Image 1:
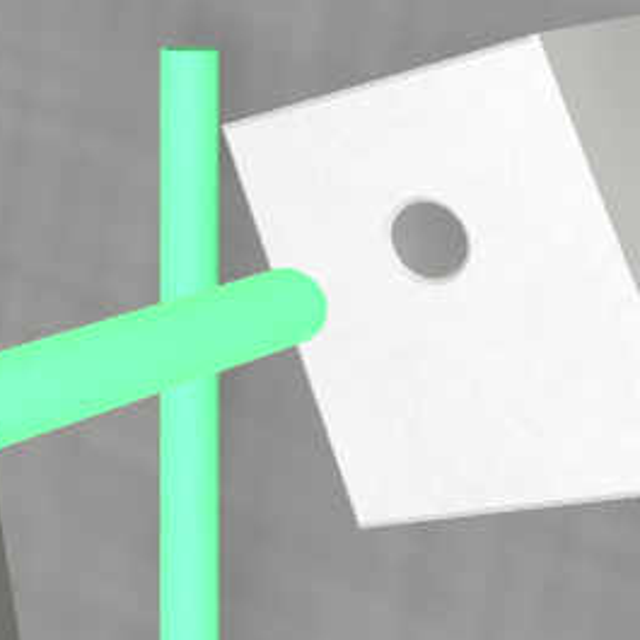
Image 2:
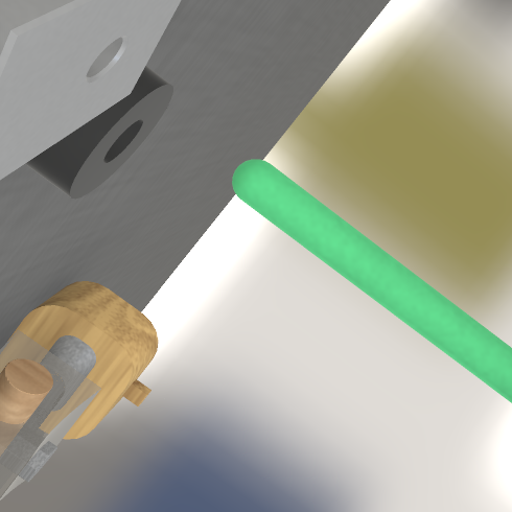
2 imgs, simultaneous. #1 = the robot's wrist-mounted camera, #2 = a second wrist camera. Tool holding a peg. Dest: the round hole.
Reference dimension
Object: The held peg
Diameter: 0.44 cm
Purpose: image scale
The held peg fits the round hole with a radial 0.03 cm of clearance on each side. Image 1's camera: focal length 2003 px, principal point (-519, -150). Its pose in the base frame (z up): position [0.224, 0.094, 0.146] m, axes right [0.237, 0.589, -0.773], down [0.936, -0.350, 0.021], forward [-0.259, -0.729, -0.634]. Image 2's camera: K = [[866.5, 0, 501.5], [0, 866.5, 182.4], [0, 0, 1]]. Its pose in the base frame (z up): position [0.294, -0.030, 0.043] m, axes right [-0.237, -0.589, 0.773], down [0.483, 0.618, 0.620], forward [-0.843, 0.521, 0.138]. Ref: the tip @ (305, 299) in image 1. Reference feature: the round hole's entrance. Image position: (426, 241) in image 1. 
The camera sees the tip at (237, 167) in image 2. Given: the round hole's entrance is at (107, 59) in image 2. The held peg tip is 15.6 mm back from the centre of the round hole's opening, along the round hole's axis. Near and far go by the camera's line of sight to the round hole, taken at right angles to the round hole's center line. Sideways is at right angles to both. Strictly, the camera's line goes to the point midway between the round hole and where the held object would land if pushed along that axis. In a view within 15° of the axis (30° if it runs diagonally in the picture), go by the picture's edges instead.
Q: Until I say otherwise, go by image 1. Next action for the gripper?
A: Move the peg 1.2 mm toward the top of the picture. Then push it straight in.
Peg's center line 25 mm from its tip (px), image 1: (53, 381)
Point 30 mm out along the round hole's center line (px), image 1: (166, 320)
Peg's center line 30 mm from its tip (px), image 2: (483, 354)
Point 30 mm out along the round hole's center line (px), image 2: (361, 254)
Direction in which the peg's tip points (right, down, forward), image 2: [-0.78, -0.62, -0.13]
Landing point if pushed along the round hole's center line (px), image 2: (100, 62)
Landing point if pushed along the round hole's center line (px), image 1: (430, 260)
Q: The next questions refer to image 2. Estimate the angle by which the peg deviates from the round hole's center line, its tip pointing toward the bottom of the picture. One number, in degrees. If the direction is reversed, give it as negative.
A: 0
